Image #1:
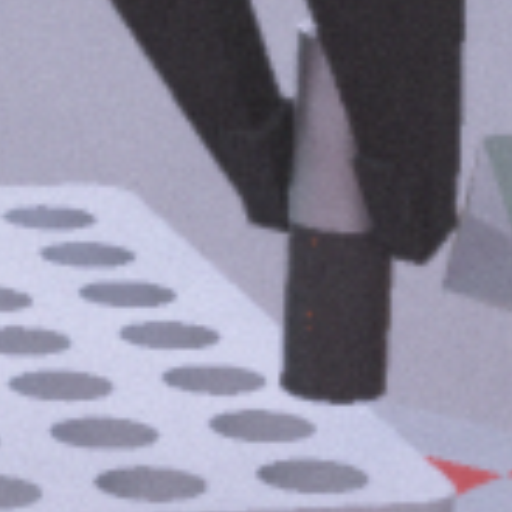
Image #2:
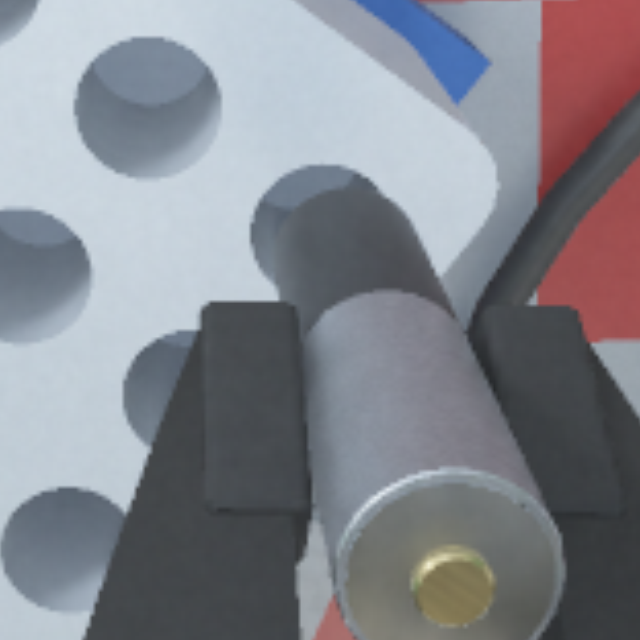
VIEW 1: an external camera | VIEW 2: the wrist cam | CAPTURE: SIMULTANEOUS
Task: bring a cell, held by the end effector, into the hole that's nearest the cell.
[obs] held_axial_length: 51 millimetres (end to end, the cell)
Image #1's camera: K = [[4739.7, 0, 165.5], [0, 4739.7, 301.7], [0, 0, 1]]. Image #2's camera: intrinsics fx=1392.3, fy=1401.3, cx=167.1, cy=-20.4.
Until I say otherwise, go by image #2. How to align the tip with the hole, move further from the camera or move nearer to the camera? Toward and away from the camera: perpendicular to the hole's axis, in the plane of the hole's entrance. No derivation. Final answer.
further
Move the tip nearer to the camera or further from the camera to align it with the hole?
further
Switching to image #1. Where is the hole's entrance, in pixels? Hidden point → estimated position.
(312, 476)
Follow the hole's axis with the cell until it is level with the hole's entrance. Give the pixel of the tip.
(328, 474)
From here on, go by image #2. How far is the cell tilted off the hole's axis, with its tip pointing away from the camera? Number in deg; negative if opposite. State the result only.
0
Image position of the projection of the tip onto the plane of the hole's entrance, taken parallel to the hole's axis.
(331, 213)
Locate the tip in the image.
(346, 256)
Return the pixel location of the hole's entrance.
(322, 233)
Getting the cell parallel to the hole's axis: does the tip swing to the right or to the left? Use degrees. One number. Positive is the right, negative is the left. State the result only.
0
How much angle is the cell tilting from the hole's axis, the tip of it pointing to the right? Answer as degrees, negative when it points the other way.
0
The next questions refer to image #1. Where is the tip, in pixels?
(332, 390)
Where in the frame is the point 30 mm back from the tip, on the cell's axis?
(344, 173)
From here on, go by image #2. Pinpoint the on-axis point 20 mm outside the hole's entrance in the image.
(347, 315)
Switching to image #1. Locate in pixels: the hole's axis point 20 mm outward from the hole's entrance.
(320, 333)
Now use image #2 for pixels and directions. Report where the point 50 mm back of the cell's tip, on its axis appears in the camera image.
(450, 579)
